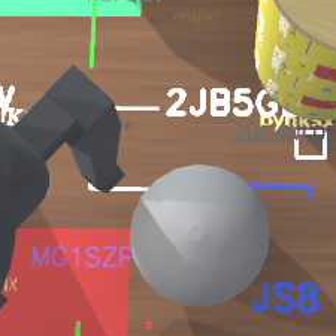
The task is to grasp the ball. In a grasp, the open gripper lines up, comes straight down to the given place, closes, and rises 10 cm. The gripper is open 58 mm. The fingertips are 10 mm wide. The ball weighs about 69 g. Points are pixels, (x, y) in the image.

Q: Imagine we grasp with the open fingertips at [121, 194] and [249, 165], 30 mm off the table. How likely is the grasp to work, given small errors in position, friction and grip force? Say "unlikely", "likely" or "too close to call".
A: too close to call
